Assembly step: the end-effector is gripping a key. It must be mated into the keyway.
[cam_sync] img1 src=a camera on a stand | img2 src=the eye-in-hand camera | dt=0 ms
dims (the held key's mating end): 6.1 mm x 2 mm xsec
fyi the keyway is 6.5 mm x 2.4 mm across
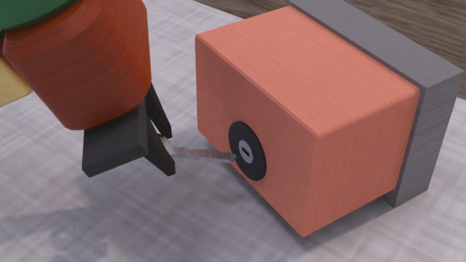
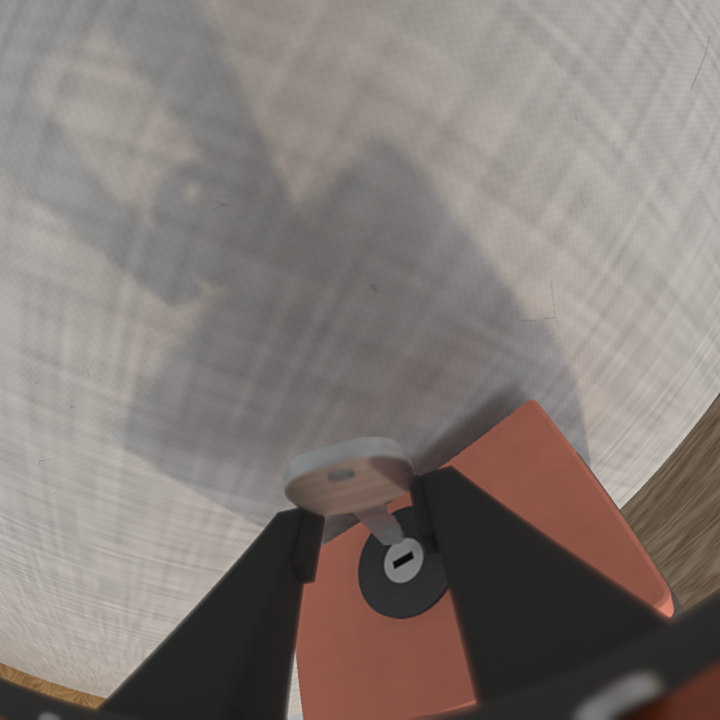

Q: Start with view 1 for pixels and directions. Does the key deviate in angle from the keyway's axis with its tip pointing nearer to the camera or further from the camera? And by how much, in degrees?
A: 5° nearer
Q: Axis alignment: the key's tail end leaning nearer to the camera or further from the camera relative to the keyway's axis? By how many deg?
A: 5° further
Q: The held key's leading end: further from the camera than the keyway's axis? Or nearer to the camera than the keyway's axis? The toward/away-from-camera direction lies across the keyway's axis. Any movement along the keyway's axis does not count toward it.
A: Further
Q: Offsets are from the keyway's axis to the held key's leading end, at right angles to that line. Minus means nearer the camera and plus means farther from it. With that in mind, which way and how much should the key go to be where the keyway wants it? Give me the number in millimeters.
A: -4.1 mm
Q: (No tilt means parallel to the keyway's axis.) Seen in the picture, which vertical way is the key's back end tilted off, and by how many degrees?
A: Up, 28°
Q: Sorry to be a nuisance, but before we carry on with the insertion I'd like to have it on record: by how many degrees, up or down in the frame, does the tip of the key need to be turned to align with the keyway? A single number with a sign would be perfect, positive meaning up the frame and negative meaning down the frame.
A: +28°
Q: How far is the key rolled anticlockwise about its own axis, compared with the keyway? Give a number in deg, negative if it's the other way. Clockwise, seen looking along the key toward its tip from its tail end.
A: -7
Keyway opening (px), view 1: (245, 151)
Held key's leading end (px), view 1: (235, 157)
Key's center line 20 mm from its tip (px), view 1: (195, 153)
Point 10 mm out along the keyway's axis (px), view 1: (228, 159)
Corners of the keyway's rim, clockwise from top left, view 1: (242, 146), (249, 153), (249, 157), (241, 149)
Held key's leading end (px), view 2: (396, 540)
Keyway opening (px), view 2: (403, 560)
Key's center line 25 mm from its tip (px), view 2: (374, 512)
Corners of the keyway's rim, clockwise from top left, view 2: (392, 561), (412, 550), (414, 558), (394, 569)
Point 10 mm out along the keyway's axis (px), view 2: (378, 550)
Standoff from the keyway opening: 4.4 mm
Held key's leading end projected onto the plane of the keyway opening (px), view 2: (407, 545)
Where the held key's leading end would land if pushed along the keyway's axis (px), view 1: (242, 154)
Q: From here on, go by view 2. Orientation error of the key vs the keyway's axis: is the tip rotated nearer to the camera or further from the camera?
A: Further
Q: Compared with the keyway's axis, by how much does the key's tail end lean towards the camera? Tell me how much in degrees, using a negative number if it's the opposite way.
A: 28
